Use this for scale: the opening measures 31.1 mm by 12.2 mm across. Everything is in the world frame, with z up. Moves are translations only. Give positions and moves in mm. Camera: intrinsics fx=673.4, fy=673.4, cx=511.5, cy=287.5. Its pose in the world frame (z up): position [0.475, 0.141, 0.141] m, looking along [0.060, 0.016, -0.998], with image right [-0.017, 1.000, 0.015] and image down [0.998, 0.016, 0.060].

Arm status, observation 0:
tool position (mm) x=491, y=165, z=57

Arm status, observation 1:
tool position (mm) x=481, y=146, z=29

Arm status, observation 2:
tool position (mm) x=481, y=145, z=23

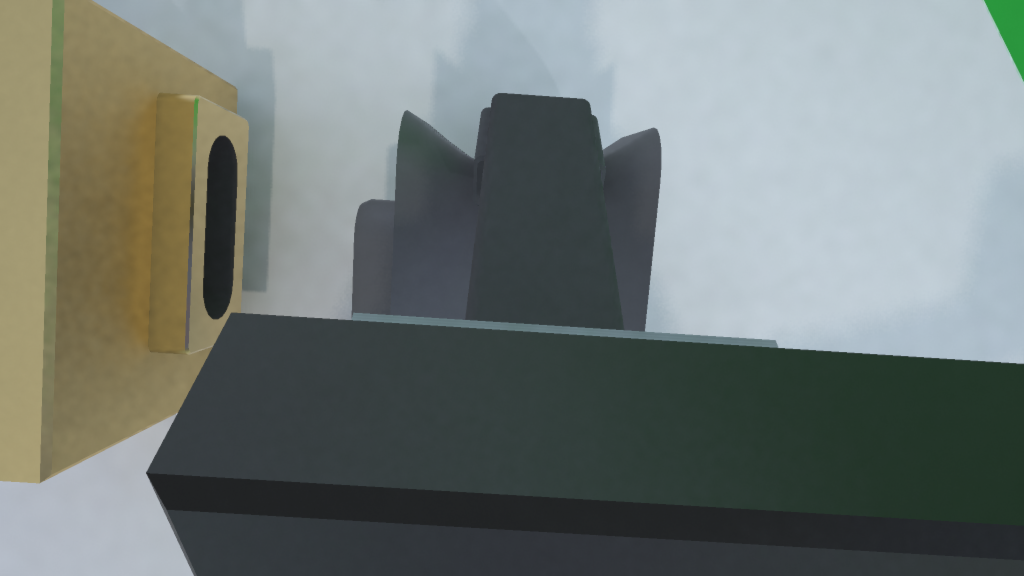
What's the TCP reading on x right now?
481 mm
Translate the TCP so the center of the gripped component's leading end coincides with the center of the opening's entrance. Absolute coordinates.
x=471, y=122, z=23
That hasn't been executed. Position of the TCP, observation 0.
x=491, y=165, z=57
